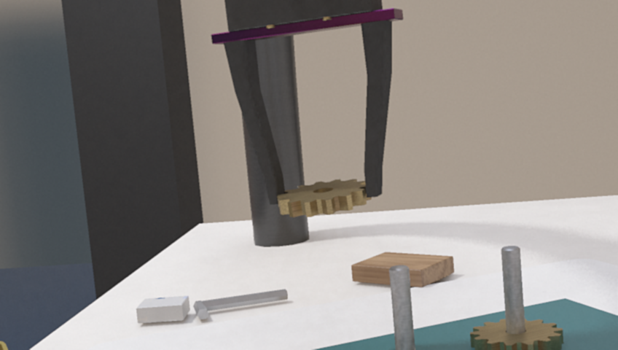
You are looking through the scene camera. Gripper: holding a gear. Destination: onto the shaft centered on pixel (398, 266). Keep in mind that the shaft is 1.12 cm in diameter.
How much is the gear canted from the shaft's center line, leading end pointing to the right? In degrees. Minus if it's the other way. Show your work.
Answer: Leading end at [325, 204]
10 mm back along its center line: [322, 187]
If it were straight, that would be at [323, 187]
The difference has a component of 1.0 px to the left
At about 1.72 px/mm, that's 1.0 / 1.72 = 0.6 mm
Its top leans asin(0.6 / 10) = 3° that way, so its leading end points to the right
Answer: 3
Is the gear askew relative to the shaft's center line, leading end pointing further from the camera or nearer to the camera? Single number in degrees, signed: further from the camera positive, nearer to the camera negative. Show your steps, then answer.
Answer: If it were straight, the gear would be seen about 82° from end-on
It's seen about 77° from end-on
Its top leans 82 - 77 = 5° nearer to the camera, so its leading end points further from the camera
Answer: 5
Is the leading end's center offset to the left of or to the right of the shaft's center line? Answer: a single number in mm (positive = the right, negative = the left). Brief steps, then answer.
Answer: Leading end at [325, 204], shaft at [398, 266]
Gap along the axis ≈ 36.0 mm
Pushed straight on, it lands at [330, 265]
Its miss has a component of 67.8 px to the left
Scale that way ≈ 1.74 px/mm
Offset = 67.8 / 1.74 = 39.0 mm
Answer: -39.0
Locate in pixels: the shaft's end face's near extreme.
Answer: [399, 268]
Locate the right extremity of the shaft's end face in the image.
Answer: [407, 266]
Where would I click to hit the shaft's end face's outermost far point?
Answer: [398, 265]
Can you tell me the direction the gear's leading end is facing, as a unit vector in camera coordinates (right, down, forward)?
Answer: [0.15, 0.97, 0.19]
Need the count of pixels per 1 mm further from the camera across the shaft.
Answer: 0.4
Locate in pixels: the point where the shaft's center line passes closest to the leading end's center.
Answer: [393, 203]
